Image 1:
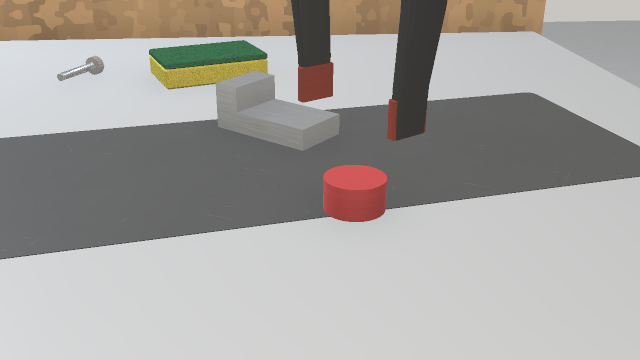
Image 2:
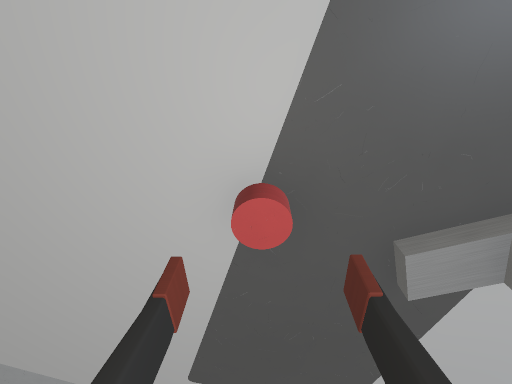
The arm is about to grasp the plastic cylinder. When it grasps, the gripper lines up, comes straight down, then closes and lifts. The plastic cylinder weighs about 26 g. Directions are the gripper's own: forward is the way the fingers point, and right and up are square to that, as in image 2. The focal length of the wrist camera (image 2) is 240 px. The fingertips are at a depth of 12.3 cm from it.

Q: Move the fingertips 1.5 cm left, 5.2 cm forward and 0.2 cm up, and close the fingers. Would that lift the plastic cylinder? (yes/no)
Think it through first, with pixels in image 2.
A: Open fingertips: (185, 217) and (301, 215)
Their height above the table: 1.1 cm
Way in: clear.
The fingers overlap it by 1.1 cm from their tips.
Width at the pads: 4.0 cm
Once gripped, the pads press on it head-on.
Weight: about 26 g
Center of mass: (261, 216), 0.0 cm horizontally from the middle of where it's gripped
The pads can hold that.
Answer: yes

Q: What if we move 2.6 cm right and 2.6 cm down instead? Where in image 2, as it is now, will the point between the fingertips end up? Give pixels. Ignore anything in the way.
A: (313, 308)

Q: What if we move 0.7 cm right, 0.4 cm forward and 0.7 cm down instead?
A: (277, 277)
